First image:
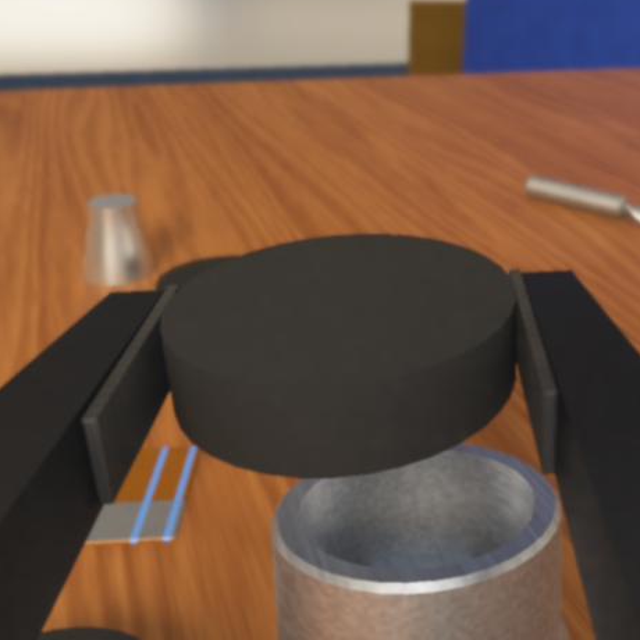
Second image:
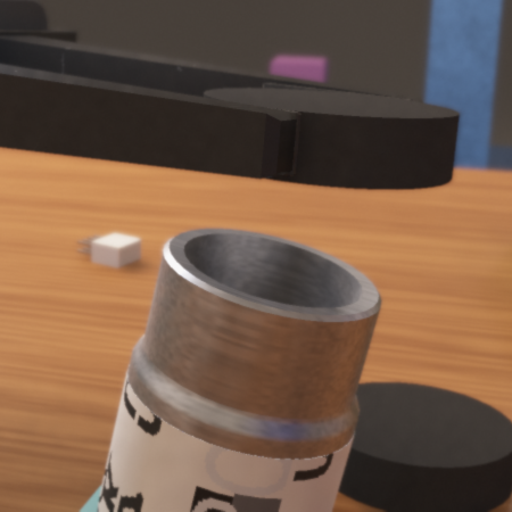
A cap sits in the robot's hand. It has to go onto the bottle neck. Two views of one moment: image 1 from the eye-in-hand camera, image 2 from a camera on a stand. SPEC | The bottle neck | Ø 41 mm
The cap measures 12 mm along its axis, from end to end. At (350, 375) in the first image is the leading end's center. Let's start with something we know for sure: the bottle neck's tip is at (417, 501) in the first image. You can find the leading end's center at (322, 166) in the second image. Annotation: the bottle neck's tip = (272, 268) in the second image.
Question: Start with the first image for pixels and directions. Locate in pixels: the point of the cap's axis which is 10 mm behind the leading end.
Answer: (344, 310)
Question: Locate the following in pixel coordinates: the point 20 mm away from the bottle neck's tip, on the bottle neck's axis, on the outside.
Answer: (413, 368)
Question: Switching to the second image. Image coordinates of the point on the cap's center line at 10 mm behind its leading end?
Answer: (328, 113)
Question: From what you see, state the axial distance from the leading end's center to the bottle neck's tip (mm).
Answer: 19.2
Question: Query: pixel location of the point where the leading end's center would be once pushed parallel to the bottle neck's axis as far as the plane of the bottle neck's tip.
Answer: (298, 261)
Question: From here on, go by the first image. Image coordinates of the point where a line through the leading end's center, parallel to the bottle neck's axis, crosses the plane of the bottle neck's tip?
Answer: (355, 502)
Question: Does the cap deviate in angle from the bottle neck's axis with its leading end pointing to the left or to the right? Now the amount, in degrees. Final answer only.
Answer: 1° right
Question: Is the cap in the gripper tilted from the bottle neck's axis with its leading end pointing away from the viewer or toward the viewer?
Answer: Away
